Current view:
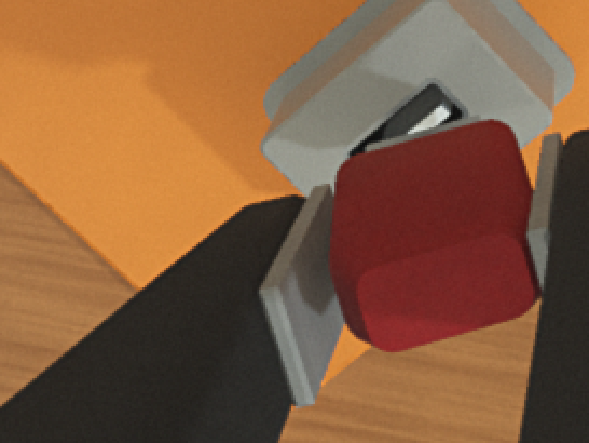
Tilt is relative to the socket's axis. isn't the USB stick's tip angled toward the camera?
no
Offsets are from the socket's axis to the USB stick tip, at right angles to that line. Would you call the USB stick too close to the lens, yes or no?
Yes
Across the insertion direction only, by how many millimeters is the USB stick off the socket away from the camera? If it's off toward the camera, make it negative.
-1 mm
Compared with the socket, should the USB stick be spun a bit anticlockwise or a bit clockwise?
anticlockwise
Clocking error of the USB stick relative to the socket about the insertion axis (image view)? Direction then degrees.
CW 27.7 deg
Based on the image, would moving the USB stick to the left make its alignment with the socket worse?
No
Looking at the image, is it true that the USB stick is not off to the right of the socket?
No
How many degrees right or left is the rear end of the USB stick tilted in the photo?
5.3° right.
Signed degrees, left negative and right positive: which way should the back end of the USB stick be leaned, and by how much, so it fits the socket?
-5.3°
